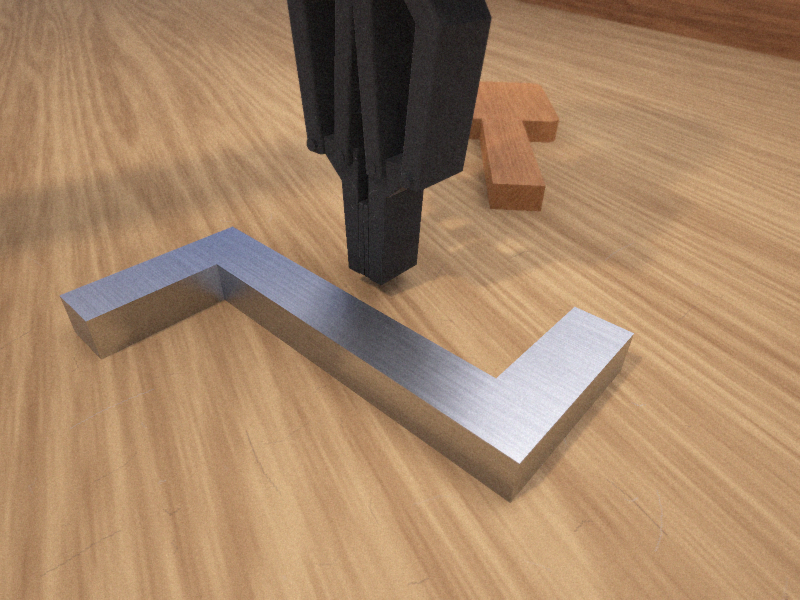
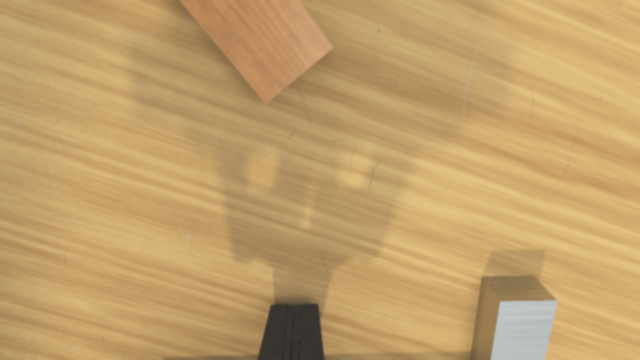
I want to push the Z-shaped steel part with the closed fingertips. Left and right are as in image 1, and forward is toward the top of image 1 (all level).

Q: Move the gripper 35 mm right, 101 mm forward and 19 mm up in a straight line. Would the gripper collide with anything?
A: No.
